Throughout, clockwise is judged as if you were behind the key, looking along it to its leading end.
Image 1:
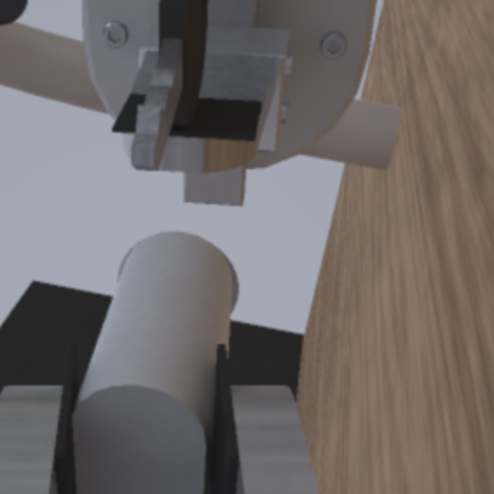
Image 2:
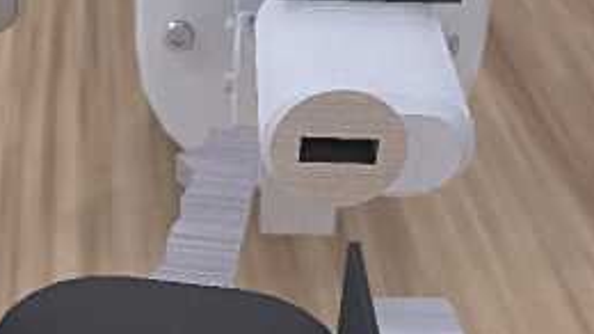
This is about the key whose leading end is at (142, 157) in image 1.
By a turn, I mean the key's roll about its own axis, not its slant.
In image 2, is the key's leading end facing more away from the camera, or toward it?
Away
